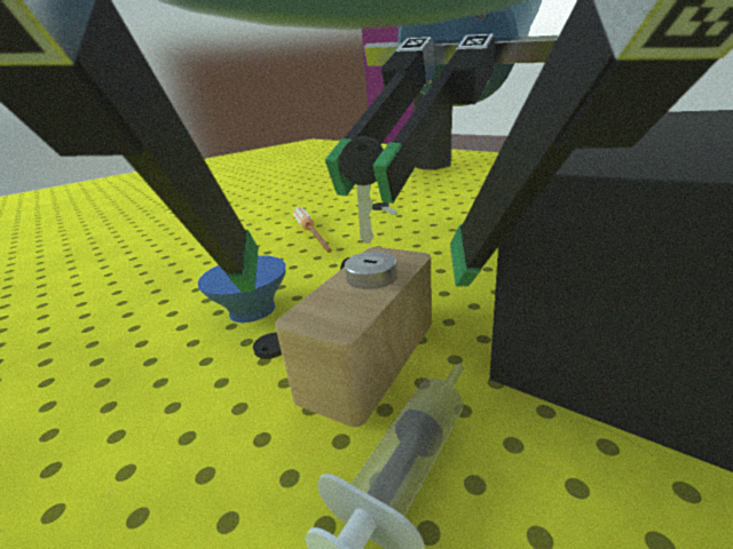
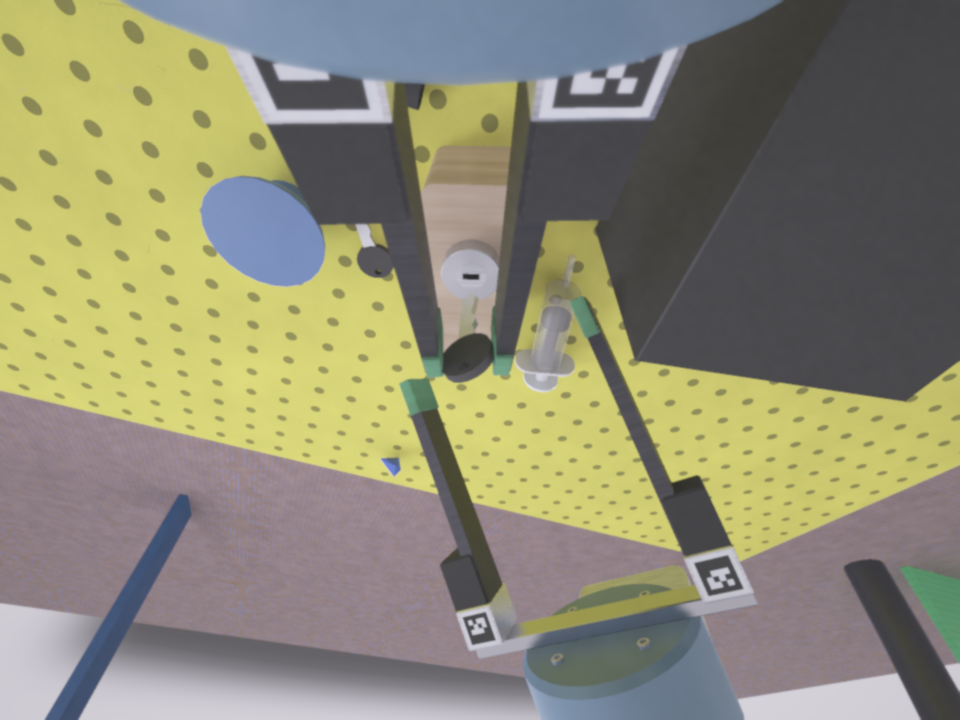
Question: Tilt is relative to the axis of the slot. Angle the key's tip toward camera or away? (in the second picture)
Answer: toward

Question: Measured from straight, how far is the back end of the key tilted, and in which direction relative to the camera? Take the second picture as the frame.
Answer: 2°, toward the camera

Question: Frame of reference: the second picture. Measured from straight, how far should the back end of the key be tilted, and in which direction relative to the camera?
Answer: 2°, away from the camera

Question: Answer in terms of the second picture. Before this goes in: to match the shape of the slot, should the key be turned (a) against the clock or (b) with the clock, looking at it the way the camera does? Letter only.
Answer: b

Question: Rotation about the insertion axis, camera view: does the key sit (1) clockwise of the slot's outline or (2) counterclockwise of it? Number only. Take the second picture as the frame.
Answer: 2

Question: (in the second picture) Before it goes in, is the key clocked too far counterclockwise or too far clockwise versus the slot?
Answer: counterclockwise

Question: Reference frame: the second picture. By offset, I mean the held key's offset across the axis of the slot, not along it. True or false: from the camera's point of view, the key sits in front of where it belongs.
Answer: False

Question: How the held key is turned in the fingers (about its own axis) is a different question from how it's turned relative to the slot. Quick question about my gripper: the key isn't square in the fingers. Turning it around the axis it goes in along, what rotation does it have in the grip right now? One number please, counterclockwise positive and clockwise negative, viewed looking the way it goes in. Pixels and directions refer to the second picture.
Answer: 27°

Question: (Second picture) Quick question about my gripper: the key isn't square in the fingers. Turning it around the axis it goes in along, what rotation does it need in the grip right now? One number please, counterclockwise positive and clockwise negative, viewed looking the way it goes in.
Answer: -27°

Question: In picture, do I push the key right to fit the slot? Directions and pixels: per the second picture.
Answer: No
